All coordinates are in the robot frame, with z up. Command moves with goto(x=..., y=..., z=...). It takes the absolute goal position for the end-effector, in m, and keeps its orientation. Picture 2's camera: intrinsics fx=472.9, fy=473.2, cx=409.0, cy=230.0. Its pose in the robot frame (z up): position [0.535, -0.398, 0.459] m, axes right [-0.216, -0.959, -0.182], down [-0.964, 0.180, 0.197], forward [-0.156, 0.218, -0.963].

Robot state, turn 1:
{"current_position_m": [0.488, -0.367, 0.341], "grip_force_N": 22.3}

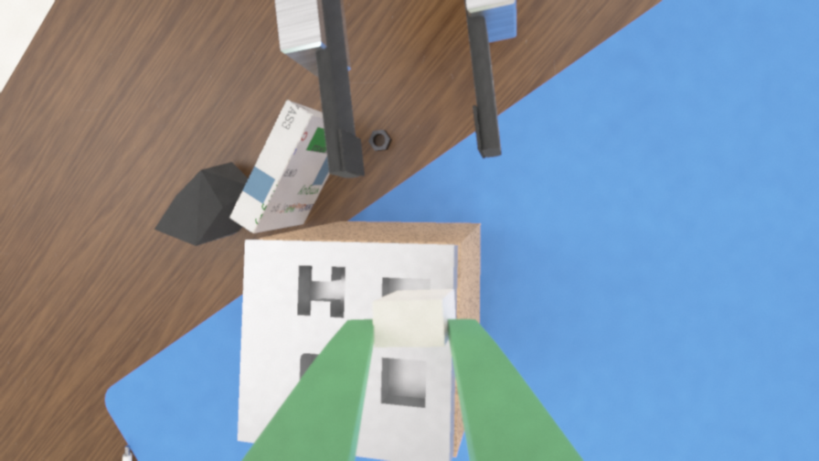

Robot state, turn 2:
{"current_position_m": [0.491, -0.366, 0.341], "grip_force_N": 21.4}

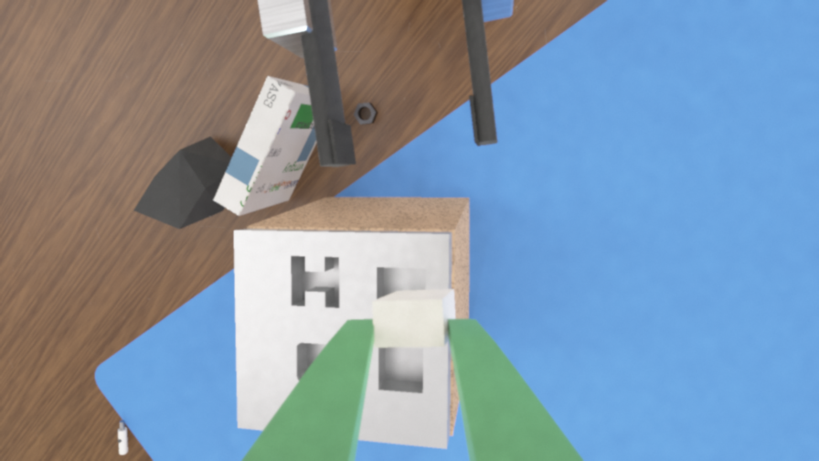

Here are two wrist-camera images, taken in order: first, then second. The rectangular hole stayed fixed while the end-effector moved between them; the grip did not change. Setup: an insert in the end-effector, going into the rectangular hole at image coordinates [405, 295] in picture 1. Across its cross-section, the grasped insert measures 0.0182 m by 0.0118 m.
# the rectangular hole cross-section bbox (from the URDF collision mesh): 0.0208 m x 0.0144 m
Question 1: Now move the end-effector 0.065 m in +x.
goto(x=0.556, y=-0.366, z=0.341)
